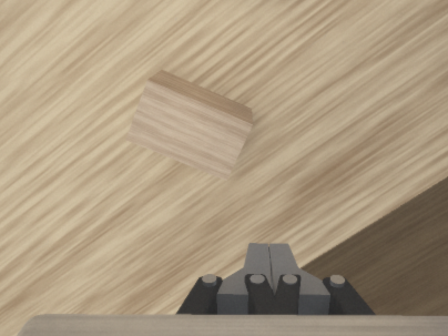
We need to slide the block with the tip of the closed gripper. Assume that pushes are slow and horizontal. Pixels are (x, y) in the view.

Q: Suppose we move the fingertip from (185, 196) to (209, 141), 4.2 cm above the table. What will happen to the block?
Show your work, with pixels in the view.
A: In the view, it goes mostly up.
The center of mass is at (193, 123). Projected to the push's height, it's at (190, 128).
The push's line passes right of the center of mass.
Pushing up, right of the center of mass, turns it counterclockwise.
Answer: It slides, and turns counterclockwise by about 30° (seen from above).
